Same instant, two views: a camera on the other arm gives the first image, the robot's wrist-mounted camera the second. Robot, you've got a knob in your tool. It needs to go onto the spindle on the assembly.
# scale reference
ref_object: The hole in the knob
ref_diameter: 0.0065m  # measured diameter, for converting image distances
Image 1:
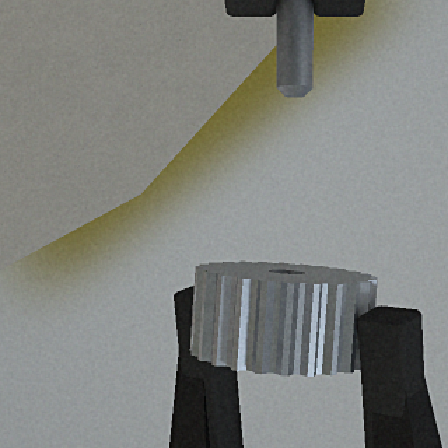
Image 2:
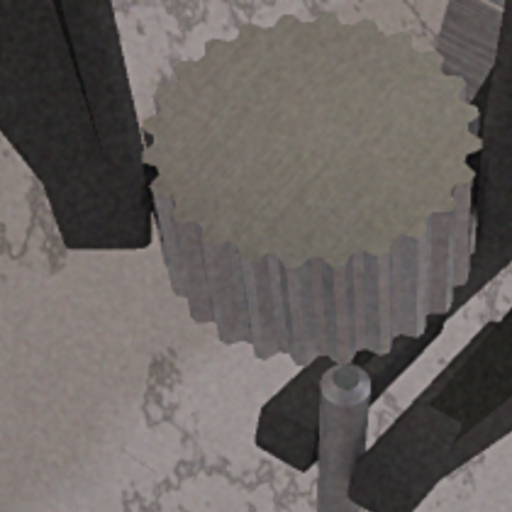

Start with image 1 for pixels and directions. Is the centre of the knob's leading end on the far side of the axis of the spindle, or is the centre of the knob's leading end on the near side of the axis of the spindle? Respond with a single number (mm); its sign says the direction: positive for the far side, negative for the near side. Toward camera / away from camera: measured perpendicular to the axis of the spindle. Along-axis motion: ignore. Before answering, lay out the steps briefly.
Image 1: leading end at (286, 271), spindle at (294, 96)
Image 2: leading end at (319, 238), spindle at (346, 378)
Let g be the gap along the axis, d the offset away from image 1's camera, and s the offset to the right in image 1
s ≈ -1.3 mm
In image 1 it looks 30.2 mm out along the axis: 0.99 g + 0.12 d = 30.2
In image 2 it looks 13.8 mm out along the axis: 0.56 g - 0.71 d - 0.41 s = 13.8
Solving: g = 29.9 mm, d = 4.9 mm
=> 4.9
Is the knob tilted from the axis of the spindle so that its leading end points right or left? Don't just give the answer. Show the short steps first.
Leading end at (286, 271)
10 mm back along its center line: (283, 329)
If it were straight, that would be at (286, 329)
The difference has a component of 3.8 px left
At about 5.75 px/mm, that's 3.8 / 5.75 = 0.7 mm
Its rear end leans asin(0.7 / 10) = 4° that way, so its leading end points right
=> right
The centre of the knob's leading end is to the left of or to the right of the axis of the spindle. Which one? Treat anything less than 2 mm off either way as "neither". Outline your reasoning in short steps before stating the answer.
Leading end at (286, 271), spindle at (294, 96)
Gap along the axis ≈ 29.9 mm
Pushed straight on, it lands at (287, 99)
Its miss has a component of 7.6 px left
Scale that way ≈ 5.87 px/mm
Offset = 7.6 / 5.87 = 1.3 mm
=> neither
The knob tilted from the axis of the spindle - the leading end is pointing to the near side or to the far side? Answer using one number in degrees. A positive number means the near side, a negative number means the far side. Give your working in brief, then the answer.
If it were straight, the knob would be seen about 95° from end-on
It's seen about 96° from end-on
Its rear end leans 96 - 95 = 1° to the far side, so its leading end points to the near side
=> 1
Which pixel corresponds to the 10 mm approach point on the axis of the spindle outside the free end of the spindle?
(294, 156)
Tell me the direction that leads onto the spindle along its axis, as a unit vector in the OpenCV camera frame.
[0.00, -1.00, -0.01]
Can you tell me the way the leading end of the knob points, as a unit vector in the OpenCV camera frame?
[0.07, -1.00, -0.03]
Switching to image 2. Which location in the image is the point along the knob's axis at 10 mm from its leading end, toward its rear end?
(313, 168)
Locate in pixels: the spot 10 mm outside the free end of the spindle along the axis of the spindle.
(349, 328)
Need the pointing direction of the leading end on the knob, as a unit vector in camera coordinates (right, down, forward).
[0.00, 0.46, 0.89]
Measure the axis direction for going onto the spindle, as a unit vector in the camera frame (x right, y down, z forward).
[-0.07, 0.44, 0.89]
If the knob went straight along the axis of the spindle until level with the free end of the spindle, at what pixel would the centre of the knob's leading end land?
(314, 401)
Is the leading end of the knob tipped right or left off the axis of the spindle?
right
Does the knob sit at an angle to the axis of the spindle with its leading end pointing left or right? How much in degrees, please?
4 degrees right
